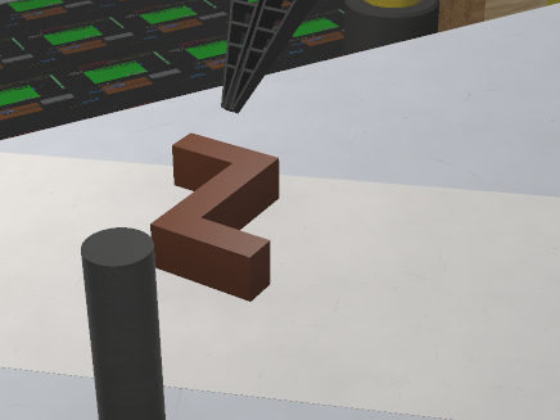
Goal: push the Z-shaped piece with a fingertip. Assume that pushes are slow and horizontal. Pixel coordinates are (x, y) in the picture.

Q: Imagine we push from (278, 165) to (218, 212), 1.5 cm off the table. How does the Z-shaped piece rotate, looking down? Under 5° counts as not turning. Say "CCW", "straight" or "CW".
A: straight
